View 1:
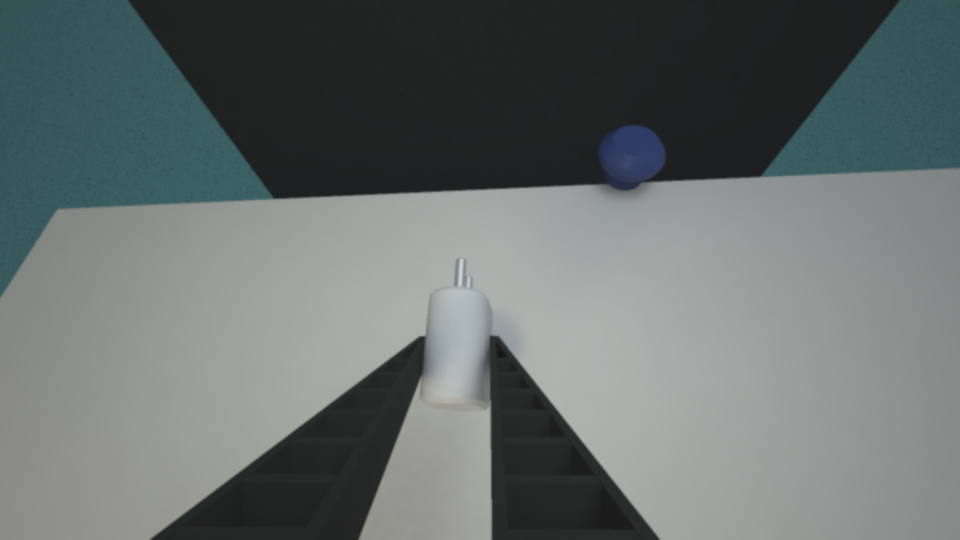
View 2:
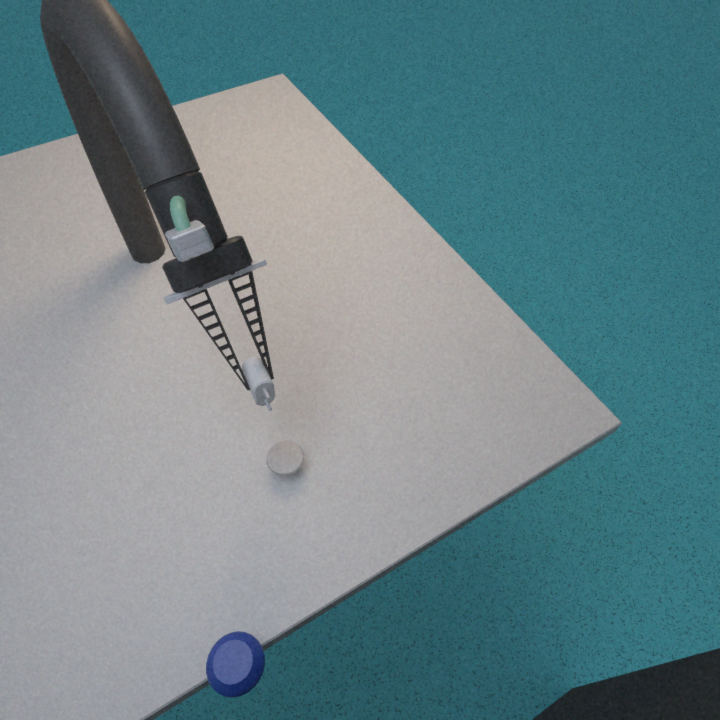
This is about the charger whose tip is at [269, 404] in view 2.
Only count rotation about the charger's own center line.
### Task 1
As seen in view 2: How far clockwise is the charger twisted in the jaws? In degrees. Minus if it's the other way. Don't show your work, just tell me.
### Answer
6
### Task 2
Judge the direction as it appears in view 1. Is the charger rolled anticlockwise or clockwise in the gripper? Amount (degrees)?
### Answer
Anticlockwise, 6°
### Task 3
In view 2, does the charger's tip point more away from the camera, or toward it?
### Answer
Toward
